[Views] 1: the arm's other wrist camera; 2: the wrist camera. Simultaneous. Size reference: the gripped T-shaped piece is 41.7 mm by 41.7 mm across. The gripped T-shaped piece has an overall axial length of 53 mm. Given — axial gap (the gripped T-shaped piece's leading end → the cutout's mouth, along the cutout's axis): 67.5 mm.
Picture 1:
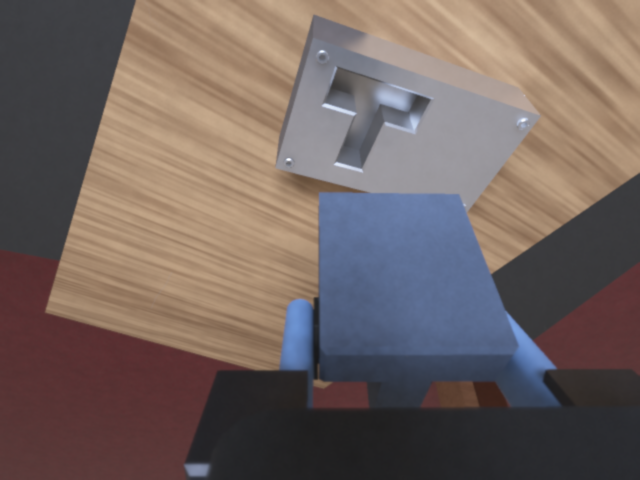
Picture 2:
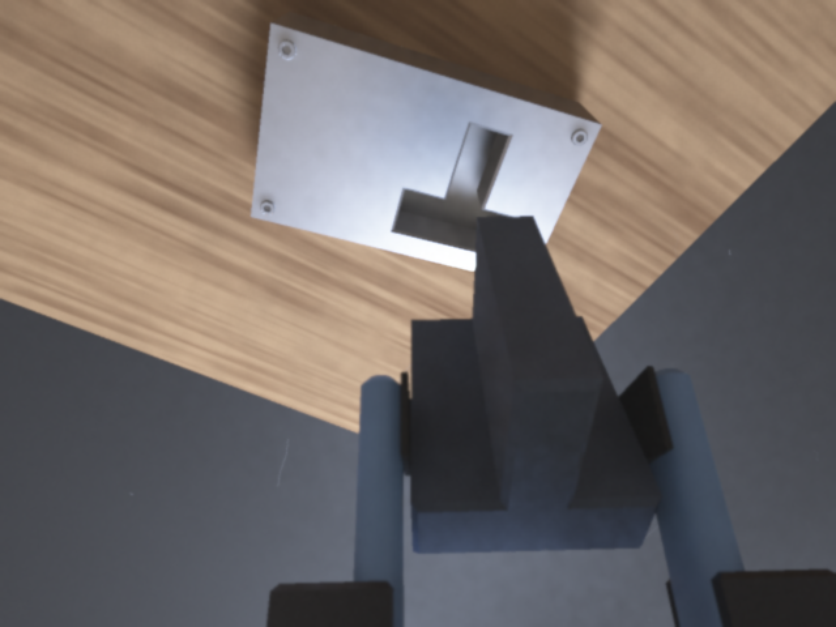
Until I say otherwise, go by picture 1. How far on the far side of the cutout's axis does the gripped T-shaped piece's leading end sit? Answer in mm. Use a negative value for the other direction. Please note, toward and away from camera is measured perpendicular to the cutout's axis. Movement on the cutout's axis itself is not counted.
2.0
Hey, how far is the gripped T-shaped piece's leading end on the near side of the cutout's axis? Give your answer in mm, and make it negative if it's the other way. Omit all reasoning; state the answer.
-2.0
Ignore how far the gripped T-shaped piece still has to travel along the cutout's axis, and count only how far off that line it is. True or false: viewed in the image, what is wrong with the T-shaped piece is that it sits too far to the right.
False
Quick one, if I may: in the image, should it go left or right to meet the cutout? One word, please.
right
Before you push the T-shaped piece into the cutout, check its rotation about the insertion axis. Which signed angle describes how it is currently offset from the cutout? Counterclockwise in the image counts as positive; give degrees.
+17°
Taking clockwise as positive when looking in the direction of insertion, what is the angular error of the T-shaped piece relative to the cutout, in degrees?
-17°
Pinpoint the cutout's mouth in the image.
(366, 129)
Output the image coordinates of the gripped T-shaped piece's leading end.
(380, 239)
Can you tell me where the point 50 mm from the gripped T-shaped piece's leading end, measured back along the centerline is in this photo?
(402, 383)
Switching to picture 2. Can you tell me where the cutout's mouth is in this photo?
(468, 191)
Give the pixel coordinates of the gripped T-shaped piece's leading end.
(497, 294)
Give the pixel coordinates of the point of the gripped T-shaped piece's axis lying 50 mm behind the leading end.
(538, 466)
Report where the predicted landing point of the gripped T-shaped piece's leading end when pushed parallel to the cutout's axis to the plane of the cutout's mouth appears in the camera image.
(471, 185)
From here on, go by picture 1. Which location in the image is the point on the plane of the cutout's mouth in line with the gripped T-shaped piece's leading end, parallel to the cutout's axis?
(363, 133)
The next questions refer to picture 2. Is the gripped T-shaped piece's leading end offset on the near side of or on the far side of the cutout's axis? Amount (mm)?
near side, 2.0 mm
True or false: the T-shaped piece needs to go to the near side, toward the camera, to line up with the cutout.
False
